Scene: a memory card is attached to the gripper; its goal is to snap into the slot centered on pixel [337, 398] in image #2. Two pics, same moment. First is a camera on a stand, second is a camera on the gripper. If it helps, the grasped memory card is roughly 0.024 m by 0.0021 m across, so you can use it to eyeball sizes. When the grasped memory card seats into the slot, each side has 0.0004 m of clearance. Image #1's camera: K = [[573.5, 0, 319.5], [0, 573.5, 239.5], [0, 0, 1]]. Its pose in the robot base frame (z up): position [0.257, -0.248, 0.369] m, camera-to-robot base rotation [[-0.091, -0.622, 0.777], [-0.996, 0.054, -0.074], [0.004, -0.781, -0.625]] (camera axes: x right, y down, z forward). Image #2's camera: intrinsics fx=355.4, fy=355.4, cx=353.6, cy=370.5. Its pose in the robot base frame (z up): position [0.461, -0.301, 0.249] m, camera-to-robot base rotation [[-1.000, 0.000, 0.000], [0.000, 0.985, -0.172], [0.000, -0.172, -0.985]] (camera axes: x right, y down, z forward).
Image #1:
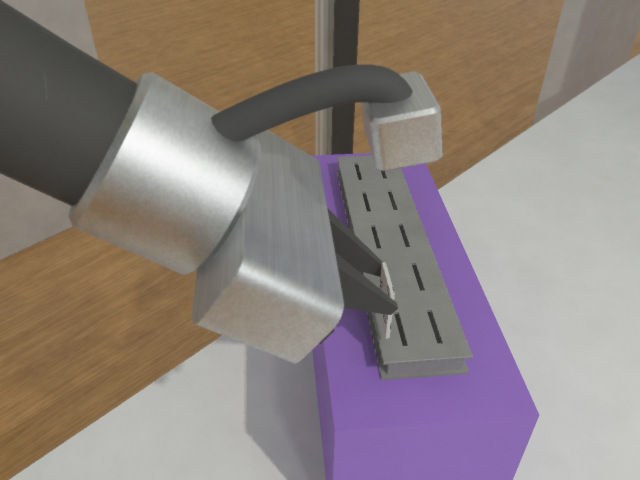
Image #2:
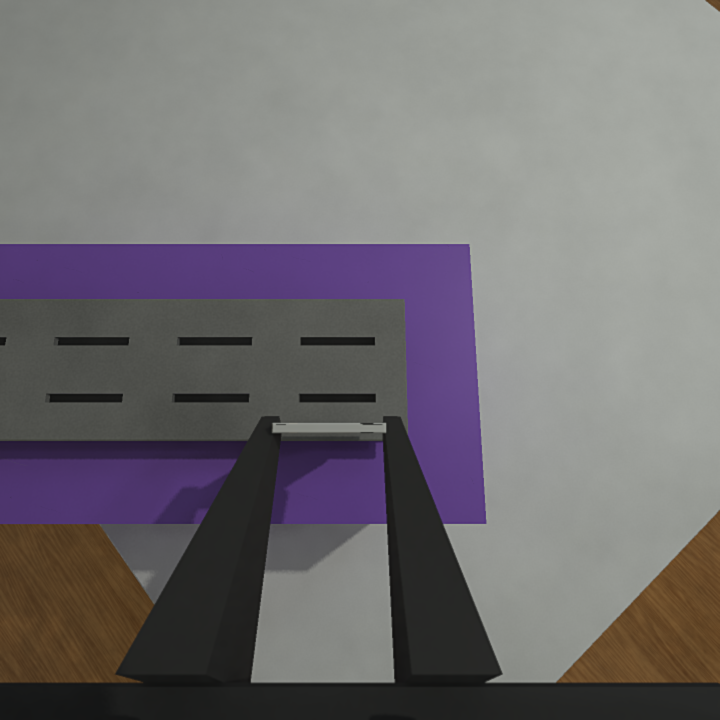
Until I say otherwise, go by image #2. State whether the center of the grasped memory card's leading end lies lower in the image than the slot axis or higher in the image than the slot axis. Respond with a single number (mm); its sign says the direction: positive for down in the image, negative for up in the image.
10.0

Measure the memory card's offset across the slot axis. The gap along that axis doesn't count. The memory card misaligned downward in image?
Yes

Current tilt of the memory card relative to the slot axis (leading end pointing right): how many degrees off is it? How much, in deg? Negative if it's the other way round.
0
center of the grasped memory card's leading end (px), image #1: (383, 321)
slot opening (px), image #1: (400, 328)
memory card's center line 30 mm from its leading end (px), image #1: (387, 280)
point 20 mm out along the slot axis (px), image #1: (404, 302)
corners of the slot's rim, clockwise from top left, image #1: (393, 312), (398, 311), (408, 345), (402, 346)
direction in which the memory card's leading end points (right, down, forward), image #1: [0.00, 0.78, 0.62]
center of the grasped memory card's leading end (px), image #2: (336, 429)
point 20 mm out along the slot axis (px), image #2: (333, 390)
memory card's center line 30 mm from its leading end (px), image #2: (329, 428)
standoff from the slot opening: 6.5 mm
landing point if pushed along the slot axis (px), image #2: (337, 429)
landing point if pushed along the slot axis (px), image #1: (382, 329)
